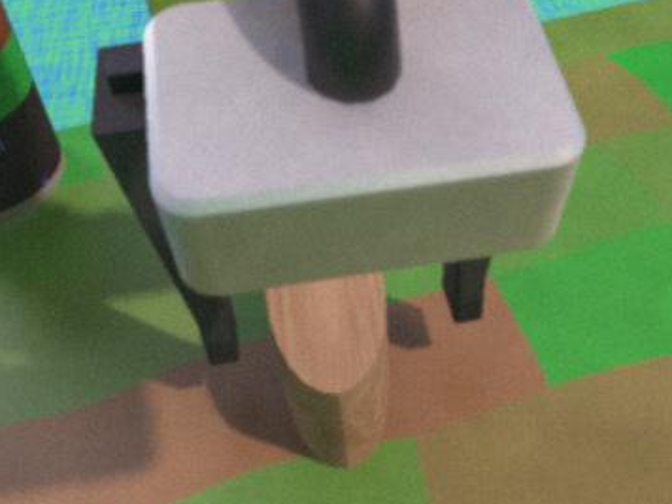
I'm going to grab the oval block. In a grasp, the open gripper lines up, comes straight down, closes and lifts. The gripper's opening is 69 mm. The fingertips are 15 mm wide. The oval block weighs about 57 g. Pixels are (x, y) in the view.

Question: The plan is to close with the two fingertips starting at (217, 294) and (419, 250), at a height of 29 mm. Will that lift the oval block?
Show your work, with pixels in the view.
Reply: Way in: clear.
The fingers overlap it by 13 mm from their tips.
Width at the pads: 34 mm
Once gripped, the pads press on it about 5° from head-on.
Weight: about 57 g
Center of mass: (329, 327), 17 mm horizontally from the middle of where it's gripped
The pads can hold that.
Answer: Yes.
